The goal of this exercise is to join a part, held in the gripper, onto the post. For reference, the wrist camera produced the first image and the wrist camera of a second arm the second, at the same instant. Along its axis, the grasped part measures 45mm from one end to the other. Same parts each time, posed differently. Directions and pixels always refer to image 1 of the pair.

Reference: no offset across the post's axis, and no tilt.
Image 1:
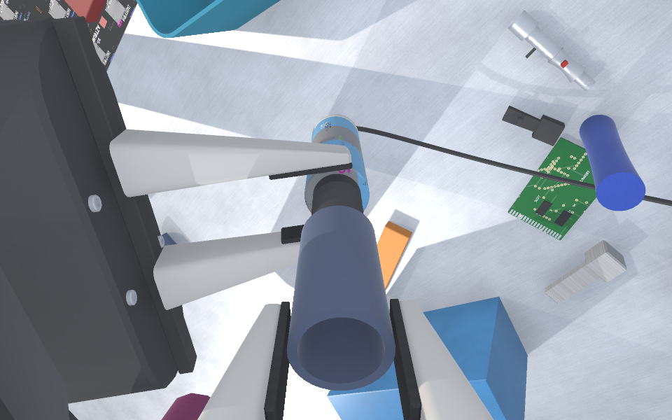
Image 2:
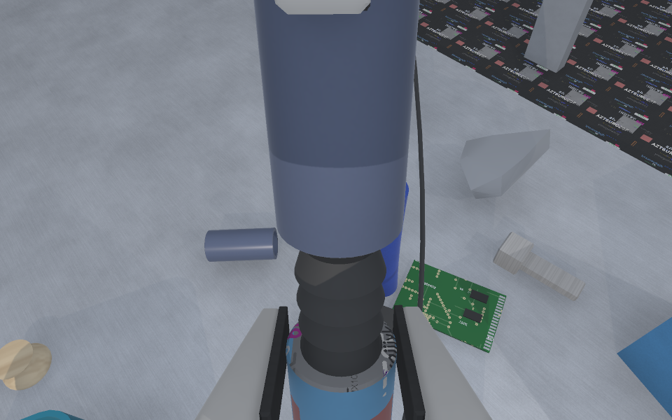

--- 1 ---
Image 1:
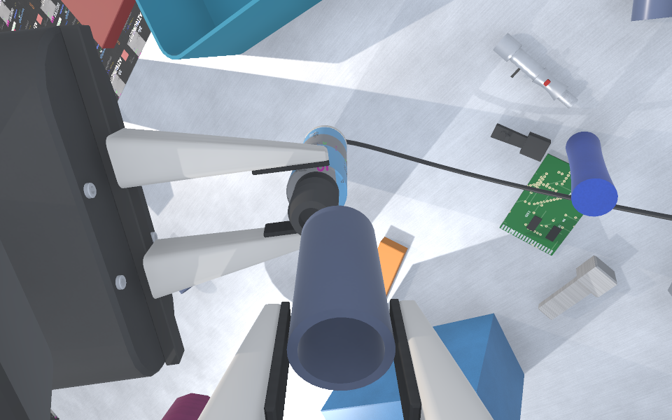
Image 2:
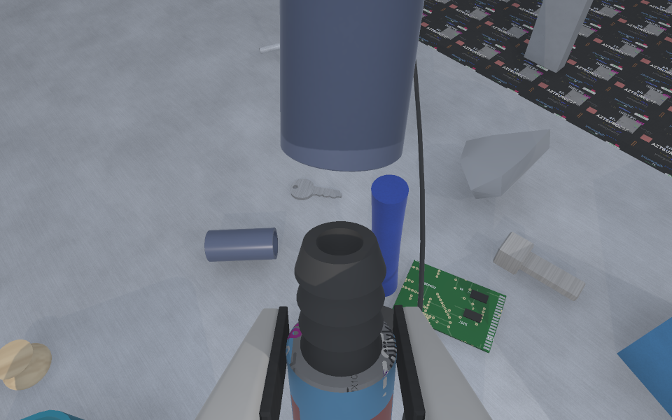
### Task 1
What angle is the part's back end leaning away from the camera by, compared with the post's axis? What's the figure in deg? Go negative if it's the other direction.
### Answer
3.9
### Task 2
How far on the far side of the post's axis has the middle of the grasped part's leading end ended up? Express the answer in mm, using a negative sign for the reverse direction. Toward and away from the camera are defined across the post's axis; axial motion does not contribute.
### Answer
-1
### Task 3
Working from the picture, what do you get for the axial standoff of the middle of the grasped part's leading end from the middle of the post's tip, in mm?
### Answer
14 mm

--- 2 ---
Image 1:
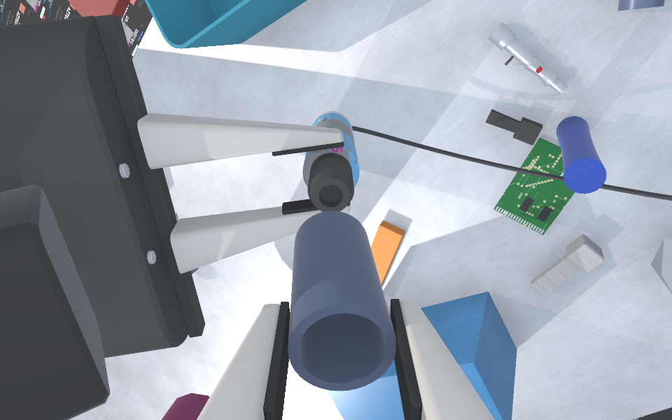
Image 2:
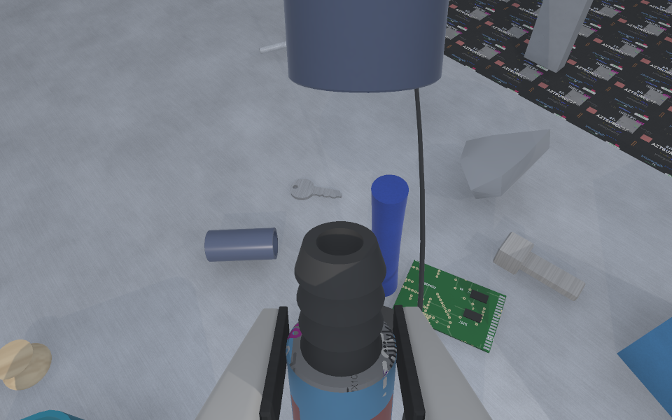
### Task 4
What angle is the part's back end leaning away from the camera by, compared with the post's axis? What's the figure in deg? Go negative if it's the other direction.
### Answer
-0.2
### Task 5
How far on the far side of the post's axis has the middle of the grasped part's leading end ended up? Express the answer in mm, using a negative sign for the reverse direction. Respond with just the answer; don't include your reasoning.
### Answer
4
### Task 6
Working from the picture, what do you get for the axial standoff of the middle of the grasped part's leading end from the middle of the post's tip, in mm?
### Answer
29 mm
